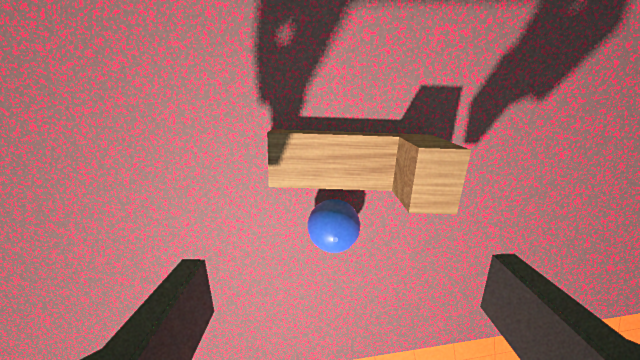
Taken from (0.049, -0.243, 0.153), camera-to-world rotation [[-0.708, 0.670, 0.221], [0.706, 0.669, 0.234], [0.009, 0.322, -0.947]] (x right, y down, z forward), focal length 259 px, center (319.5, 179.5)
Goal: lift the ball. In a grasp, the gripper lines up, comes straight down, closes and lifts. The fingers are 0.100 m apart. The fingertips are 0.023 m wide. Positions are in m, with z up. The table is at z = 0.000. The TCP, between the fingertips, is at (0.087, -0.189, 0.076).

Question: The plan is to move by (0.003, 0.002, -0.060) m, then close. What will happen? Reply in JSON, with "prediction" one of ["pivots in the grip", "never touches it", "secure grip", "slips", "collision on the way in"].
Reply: {"prediction": "secure grip"}
